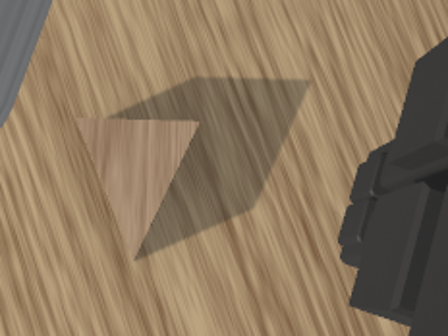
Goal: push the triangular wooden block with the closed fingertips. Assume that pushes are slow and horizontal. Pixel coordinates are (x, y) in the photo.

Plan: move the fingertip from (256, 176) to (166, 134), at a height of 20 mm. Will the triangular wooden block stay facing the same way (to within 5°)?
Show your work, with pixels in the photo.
In the photo, it goes mostly left.
The center of mass is at (136, 169).
The push's line passes above the center of mass.
Pushing left, above the center of mass, turns it counterclockwise.
Answer: No.
